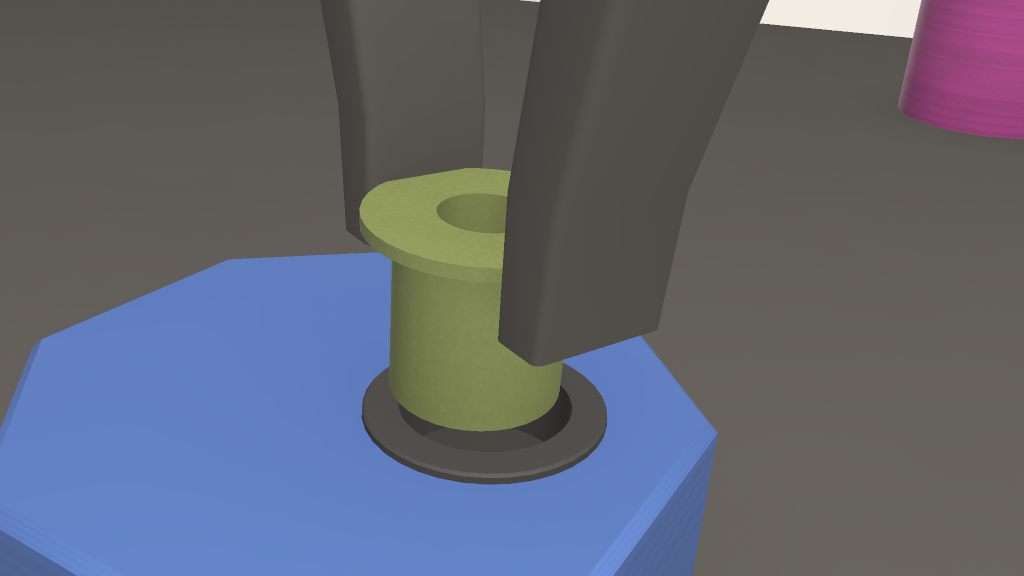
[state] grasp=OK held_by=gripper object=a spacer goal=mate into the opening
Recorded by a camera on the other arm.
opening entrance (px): (485, 401)
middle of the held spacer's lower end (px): (474, 380)
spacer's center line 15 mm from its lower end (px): (481, 292)
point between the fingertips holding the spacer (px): (488, 273)
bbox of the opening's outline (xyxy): [398, 359, 571, 452]
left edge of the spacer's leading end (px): (389, 375)
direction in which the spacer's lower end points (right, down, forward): [-0.08, 0.89, 0.46]
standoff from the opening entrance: 2.5 mm
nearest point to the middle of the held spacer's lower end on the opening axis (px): (486, 387)
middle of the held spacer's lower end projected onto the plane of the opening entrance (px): (474, 394)
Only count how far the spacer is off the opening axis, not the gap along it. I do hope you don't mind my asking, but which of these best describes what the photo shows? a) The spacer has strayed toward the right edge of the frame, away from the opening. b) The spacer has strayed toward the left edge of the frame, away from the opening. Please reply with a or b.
b
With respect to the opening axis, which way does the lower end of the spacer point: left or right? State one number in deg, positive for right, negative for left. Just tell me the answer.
-1
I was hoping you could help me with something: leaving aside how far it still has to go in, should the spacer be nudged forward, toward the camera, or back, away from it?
forward
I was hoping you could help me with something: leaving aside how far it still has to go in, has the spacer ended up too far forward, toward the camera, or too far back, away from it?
back
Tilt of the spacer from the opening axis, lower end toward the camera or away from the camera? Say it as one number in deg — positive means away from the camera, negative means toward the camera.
2
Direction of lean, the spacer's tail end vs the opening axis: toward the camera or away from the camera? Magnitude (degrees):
toward, 2°
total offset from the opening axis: 2.5 mm
